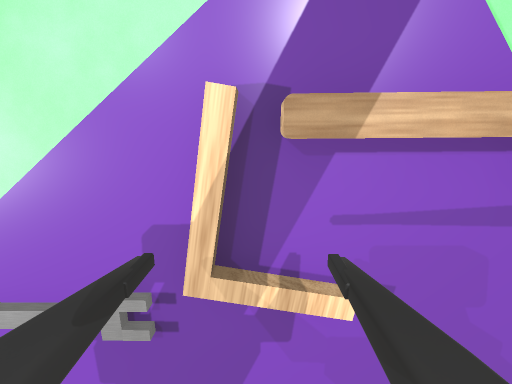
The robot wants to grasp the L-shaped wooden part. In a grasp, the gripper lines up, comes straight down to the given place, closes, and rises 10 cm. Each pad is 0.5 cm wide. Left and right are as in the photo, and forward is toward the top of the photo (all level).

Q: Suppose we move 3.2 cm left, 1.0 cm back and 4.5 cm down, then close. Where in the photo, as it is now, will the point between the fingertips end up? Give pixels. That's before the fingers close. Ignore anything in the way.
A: (201, 240)

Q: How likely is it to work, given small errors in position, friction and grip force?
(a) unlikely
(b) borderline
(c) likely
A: c
